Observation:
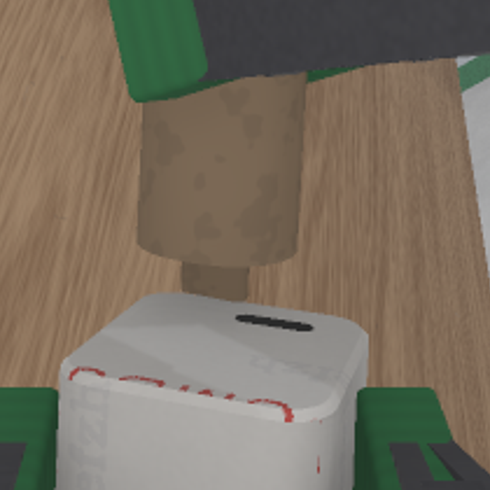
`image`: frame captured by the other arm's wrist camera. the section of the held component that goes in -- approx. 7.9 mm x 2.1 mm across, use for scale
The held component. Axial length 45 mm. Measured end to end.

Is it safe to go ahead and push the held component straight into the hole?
Not yet. Turn the held component 7 degrees counterclockwise, as seen from its rear end. Move the held component 6.5 mm right and 7.2 mm towards the camera. Then guide it straight in.
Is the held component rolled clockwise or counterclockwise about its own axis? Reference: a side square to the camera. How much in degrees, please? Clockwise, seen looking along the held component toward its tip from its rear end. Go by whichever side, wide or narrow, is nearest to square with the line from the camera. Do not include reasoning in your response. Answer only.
clockwise, 24 degrees
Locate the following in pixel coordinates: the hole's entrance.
[274, 322]
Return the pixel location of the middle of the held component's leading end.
[213, 294]
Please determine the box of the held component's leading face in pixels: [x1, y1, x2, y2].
[180, 287, 247, 302]
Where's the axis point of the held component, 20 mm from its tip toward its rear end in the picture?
[222, 113]
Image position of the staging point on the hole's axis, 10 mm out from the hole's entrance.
[279, 226]
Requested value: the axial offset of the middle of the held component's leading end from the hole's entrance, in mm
0.1 mm
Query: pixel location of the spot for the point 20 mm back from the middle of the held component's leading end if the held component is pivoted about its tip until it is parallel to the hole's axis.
[222, 113]
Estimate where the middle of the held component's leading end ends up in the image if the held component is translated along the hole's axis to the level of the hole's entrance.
[213, 296]
